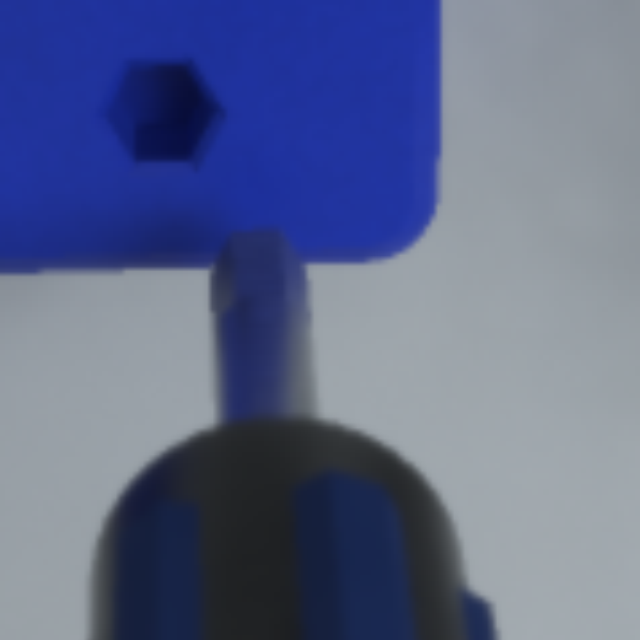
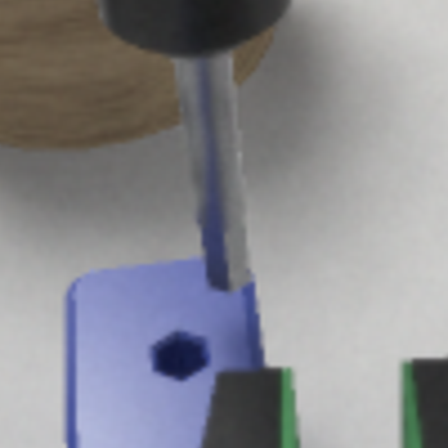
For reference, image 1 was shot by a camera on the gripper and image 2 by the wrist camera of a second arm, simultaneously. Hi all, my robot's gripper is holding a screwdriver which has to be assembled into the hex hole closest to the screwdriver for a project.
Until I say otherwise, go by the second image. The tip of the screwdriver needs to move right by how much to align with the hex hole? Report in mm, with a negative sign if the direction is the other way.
-6.6
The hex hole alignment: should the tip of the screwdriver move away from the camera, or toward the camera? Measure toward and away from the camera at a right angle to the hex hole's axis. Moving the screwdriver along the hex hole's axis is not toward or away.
Toward
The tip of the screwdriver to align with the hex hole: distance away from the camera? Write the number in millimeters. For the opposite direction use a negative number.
-4.9
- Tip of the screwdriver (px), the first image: [258, 268]
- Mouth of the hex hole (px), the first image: [159, 118]
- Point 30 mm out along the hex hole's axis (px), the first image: [159, 339]
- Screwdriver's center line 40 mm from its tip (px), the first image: [279, 613]
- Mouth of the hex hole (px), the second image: [180, 355]
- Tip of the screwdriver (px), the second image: [228, 277]
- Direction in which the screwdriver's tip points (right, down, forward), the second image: [0.02, 0.63, 0.78]
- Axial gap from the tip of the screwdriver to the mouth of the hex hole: 6.0 mm
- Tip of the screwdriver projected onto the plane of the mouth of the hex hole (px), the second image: [232, 312]
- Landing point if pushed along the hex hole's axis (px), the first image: [255, 226]
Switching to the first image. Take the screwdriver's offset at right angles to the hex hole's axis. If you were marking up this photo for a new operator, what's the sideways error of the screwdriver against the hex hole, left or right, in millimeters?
Right, 5.2 mm
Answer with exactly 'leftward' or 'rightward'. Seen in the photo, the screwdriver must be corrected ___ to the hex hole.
leftward
